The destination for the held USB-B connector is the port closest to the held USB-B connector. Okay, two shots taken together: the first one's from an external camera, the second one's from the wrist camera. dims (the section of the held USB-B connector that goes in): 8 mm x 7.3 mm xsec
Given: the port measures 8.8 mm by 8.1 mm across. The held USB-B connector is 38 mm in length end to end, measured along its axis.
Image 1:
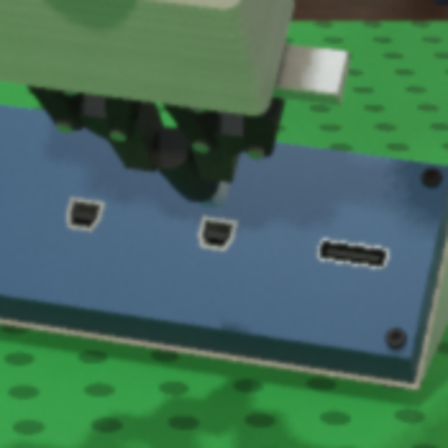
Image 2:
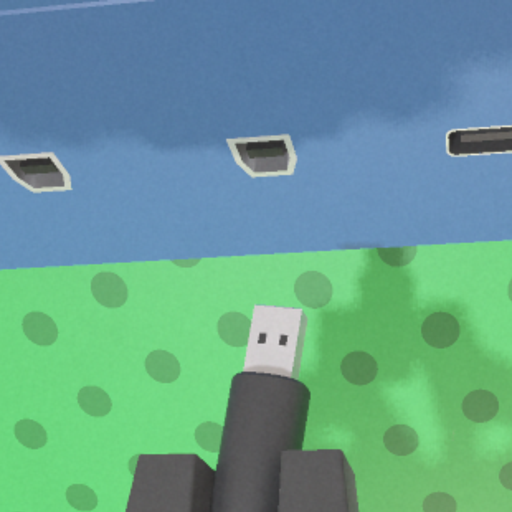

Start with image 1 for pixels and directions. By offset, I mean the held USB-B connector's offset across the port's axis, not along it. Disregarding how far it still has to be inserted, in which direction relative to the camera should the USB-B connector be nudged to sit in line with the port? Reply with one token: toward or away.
away
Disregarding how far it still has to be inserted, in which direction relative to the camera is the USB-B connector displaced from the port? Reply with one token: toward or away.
toward
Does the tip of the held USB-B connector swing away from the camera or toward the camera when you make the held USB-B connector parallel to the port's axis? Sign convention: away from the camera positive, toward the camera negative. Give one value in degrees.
-3.4
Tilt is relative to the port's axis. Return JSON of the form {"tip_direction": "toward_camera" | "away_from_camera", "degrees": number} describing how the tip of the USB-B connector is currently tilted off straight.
{"tip_direction": "away_from_camera", "degrees": 3.4}
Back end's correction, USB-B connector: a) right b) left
a
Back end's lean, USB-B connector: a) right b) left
b
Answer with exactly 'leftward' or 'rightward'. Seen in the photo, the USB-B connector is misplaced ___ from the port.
rightward
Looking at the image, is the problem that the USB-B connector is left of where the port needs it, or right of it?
It's right of it.
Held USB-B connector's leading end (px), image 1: (214, 195)
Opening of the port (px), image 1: (216, 234)
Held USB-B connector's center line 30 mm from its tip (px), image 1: (179, 158)
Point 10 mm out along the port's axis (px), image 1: (211, 219)
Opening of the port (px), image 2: (265, 156)
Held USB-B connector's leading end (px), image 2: (284, 313)
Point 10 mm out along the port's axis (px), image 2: (261, 204)
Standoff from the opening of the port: 30 mm
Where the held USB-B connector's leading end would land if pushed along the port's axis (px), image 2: (292, 163)
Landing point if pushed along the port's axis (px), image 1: (229, 242)
